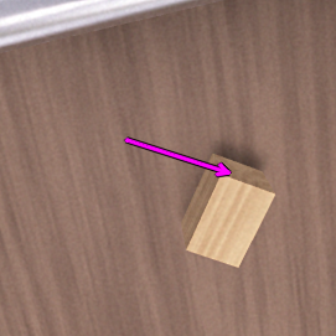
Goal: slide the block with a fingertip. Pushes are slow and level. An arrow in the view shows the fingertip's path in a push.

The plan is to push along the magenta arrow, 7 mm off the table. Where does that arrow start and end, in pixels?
From (127, 140) to (228, 172)

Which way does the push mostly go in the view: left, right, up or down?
right

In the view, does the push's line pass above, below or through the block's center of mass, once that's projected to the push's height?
Above it

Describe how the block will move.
It slides, and turns clockwise by about 40° (seen from above).
